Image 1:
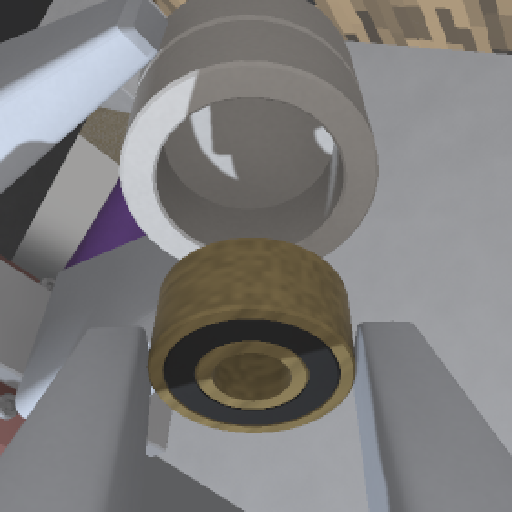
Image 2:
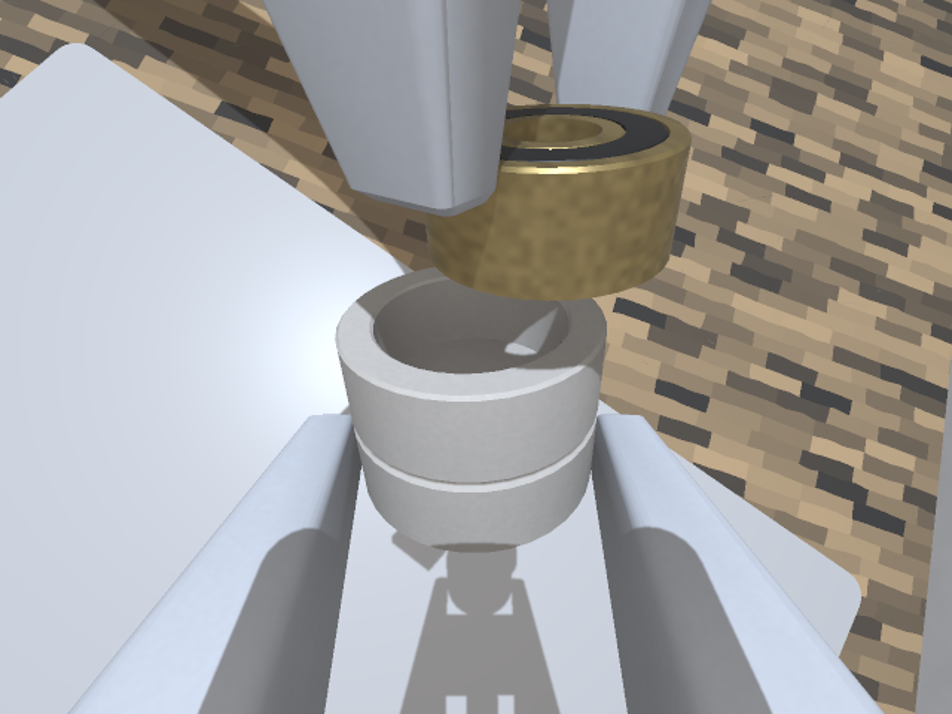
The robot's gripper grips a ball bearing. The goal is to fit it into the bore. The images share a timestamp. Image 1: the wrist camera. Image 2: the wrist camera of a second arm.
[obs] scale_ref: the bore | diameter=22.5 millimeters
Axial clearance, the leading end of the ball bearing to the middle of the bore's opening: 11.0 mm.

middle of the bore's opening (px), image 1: (250, 185)
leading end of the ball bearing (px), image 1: (253, 308)
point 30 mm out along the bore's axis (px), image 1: (254, 391)
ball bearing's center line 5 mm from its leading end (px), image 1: (252, 341)
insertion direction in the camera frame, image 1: [-0.03, -0.68, 0.73]
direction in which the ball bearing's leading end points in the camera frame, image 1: [0.01, -0.70, 0.72]
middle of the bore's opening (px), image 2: (470, 315)
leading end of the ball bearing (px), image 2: (546, 242)
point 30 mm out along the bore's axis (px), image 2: (456, 3)
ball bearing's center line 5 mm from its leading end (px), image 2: (548, 189)
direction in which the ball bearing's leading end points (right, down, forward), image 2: [0.04, 0.81, 0.58]
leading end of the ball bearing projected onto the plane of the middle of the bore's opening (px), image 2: (542, 341)
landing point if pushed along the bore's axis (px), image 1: (252, 247)
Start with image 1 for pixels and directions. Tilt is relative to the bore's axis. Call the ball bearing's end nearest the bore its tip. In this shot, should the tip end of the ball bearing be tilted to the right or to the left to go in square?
It should be tilted to the left.
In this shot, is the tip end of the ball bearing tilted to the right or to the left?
It's tilted to the right.
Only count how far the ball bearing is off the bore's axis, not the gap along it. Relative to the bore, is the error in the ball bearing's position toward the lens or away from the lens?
Away from the lens
